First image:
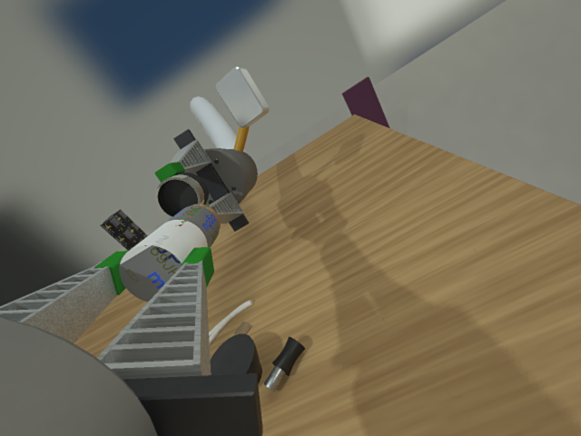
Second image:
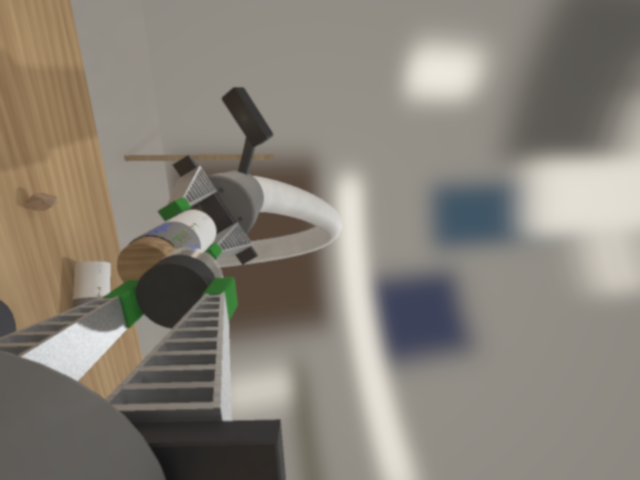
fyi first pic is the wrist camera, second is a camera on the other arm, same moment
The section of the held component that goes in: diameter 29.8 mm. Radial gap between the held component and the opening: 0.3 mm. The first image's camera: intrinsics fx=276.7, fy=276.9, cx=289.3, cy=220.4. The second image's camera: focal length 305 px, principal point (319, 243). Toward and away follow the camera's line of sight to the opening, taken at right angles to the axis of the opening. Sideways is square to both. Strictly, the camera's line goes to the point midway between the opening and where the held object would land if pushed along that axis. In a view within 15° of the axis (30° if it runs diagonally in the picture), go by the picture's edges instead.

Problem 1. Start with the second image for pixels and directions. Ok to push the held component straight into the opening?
No. Move the held component 19 mm toward the bottom of the picture and 15 mm toward the viewer. Then guide it straight in.

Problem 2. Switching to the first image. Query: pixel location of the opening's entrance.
(177, 199)

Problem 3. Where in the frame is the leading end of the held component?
(201, 222)

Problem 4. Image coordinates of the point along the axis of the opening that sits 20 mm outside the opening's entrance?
(166, 206)

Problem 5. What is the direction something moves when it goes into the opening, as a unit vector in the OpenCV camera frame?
[-0.01, -0.32, 0.95]

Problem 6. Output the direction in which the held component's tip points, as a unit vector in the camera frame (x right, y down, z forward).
[-0.01, -0.32, 0.95]

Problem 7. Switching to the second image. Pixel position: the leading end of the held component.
(144, 269)

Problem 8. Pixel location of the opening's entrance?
(191, 276)

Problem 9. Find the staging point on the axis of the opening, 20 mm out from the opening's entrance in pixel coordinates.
(202, 263)

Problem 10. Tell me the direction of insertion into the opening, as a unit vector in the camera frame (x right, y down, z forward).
[0.06, 0.29, -0.95]

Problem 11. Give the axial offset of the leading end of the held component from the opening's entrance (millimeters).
1

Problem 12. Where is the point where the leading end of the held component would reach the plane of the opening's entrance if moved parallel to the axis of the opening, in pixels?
(143, 270)

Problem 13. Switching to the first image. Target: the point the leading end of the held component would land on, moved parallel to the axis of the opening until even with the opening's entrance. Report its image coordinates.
(202, 221)
